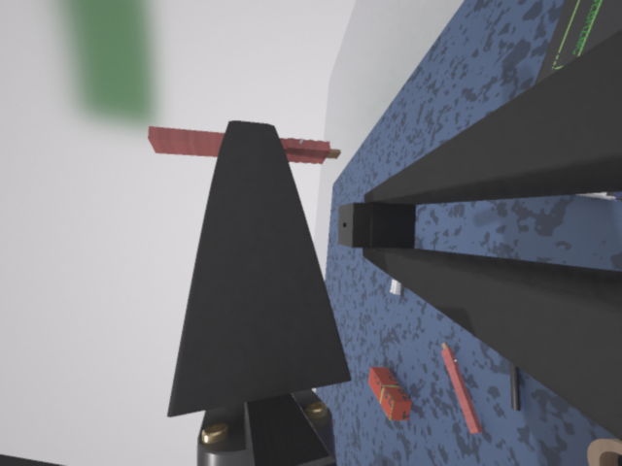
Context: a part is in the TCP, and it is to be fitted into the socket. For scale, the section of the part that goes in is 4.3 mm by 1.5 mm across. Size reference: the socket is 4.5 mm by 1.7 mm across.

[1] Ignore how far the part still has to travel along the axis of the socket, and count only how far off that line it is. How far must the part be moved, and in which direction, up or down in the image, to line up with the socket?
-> 26.3 mm down
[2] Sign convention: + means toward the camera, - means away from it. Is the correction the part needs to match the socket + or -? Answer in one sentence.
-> The correction is +.
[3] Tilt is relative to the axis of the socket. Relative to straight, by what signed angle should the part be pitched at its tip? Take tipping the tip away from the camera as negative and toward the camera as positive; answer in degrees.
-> +8°
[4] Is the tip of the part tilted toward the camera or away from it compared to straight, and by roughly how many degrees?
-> Away from the camera, 8°
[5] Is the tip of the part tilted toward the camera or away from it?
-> away
